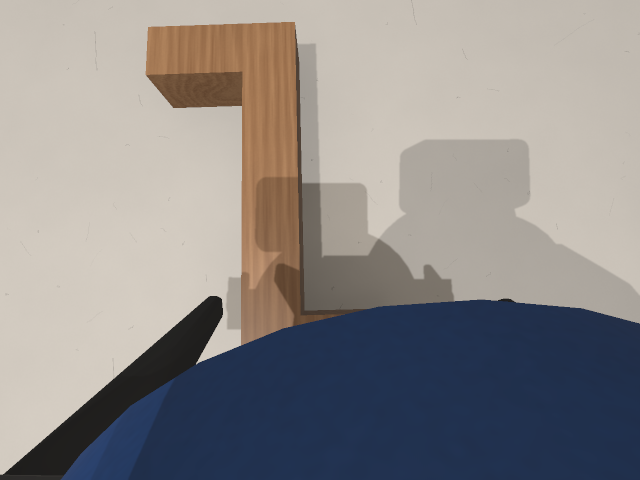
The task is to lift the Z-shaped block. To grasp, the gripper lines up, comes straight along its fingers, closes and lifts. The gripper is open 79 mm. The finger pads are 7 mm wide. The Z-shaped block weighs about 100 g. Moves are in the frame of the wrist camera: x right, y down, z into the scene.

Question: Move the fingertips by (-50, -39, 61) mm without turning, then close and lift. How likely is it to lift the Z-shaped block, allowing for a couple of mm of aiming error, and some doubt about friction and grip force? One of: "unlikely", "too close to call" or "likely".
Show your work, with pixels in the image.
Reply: Open fingertips: (155, 197) and (322, 198)
Their height above the table: 15 mm
Way in: clear.
The fingers overlap it by 16 mm from their tips.
Width at the pads: 24 mm
Once gripped, the pads press on it head-on.
Weight: about 100 g
Center of mass: (274, 195)
The pads can hold that.
Answer: likely

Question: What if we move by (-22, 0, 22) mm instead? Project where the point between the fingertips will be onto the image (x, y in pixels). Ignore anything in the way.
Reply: (290, 294)

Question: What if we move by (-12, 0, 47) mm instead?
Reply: (318, 284)

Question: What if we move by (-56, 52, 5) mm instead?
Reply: (172, 473)

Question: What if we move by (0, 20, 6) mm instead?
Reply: (355, 366)

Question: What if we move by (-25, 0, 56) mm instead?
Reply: (289, 282)

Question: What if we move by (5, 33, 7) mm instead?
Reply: (371, 410)

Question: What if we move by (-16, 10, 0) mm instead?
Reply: (303, 341)
